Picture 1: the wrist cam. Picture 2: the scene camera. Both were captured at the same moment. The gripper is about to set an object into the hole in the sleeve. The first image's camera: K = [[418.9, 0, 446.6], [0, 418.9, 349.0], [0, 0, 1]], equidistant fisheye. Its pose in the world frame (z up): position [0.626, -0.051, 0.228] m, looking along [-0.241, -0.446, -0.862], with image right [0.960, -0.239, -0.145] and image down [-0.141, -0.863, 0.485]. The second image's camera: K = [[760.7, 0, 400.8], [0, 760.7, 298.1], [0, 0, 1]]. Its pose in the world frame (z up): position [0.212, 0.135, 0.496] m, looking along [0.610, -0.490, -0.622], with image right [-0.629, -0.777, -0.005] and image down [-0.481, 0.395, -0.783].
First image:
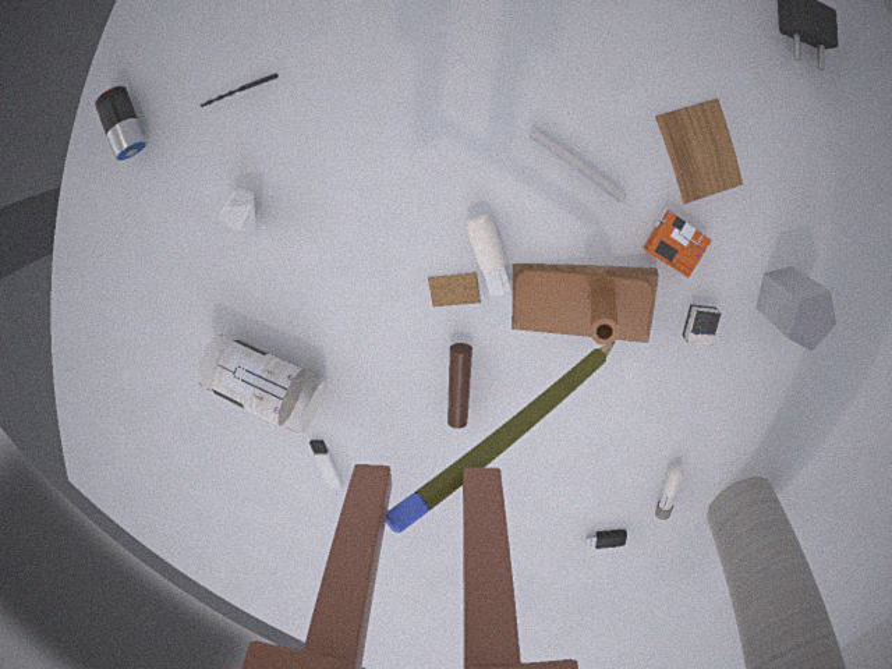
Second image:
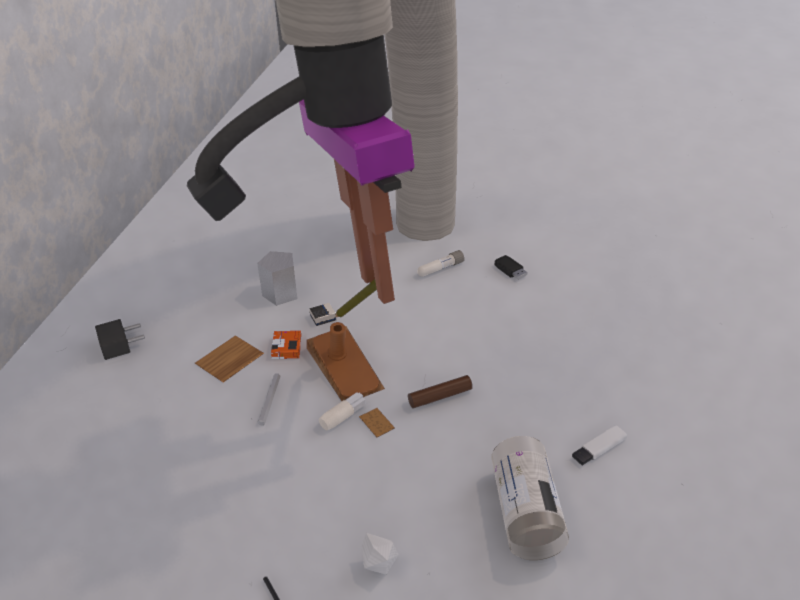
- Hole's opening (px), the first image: (604, 332)
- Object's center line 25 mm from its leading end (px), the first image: (585, 368)
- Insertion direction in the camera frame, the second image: [-0.08, 0.68, 0.73]
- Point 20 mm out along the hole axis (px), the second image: (338, 313)
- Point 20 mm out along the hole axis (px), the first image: (605, 352)
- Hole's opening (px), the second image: (337, 328)
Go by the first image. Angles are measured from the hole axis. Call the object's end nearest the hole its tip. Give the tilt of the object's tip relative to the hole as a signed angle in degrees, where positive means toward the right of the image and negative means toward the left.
+30.8°
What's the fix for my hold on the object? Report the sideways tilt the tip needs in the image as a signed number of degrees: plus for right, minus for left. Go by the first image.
-30.8°
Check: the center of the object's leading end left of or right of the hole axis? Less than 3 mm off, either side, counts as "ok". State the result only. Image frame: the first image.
Right
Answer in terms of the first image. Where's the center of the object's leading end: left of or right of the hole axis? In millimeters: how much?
Right, 4.5 mm
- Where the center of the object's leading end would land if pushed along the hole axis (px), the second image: (335, 324)
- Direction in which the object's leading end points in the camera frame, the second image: [-0.39, 0.27, 0.88]
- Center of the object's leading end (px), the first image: (614, 342)
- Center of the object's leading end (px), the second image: (335, 317)
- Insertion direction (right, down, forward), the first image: [0.31, -0.47, 0.82]
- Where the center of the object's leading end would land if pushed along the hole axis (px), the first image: (613, 332)
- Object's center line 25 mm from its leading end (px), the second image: (344, 309)
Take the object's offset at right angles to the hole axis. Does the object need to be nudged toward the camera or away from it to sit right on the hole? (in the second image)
Toward it
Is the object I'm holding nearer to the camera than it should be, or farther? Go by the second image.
It's farther than it should be.
